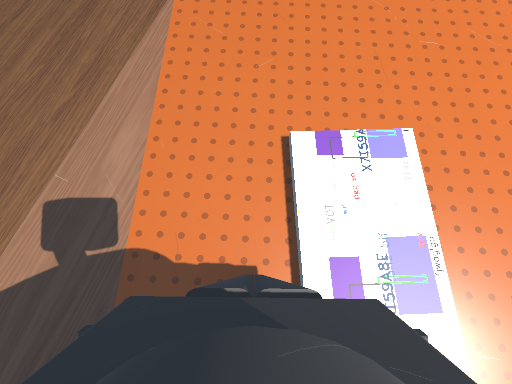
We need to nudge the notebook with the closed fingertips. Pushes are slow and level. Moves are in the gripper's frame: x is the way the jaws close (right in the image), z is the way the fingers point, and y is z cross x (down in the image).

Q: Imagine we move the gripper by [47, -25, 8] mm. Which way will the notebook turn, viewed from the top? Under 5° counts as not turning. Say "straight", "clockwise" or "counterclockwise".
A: straight

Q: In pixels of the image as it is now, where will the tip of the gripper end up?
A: [331, 243]

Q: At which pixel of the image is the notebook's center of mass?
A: [363, 225]

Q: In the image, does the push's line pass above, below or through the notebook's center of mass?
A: Through it
